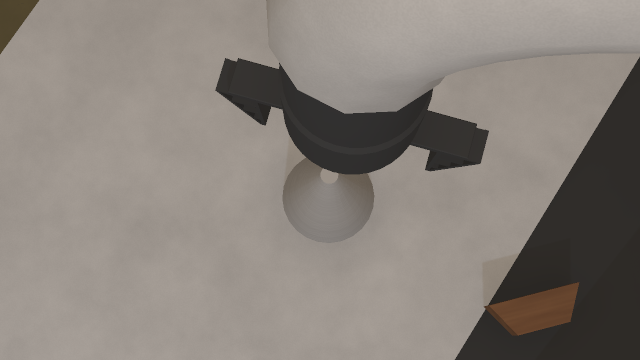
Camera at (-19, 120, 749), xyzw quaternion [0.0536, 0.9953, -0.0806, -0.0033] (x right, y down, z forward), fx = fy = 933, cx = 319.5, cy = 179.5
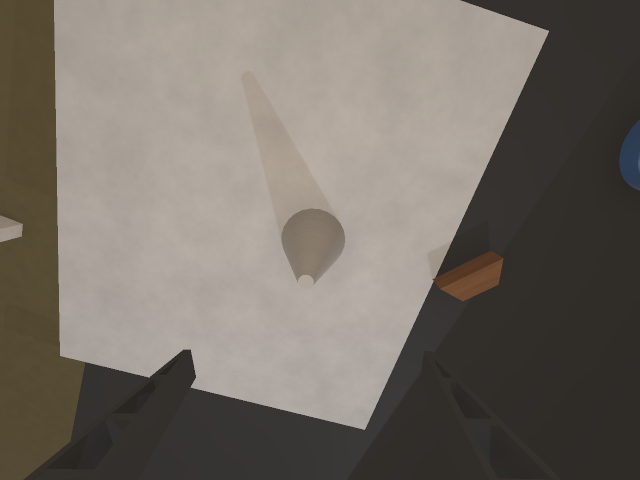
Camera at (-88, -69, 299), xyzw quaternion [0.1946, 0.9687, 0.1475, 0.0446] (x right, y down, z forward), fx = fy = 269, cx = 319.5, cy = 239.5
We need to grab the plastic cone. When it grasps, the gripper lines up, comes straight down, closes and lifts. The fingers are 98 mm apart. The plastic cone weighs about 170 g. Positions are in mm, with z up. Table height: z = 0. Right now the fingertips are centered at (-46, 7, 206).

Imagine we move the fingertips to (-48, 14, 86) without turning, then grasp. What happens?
It's held firmly, and lifts cleanly.

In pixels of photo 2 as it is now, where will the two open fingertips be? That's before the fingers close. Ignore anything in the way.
(264, 266) and (379, 266)

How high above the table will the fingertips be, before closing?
86 mm

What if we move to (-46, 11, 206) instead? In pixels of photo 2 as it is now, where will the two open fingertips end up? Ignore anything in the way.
(197, 369) and (424, 371)

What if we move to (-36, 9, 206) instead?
(176, 374) and (400, 376)

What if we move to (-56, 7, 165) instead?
(241, 306) and (414, 306)

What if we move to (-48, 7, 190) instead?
(212, 338) and (415, 339)

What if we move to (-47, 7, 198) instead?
(203, 350) and (418, 351)

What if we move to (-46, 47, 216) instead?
(229, 449) and (456, 453)

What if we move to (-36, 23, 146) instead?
(235, 320) and (383, 320)

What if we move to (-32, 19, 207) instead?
(178, 395) and (398, 398)
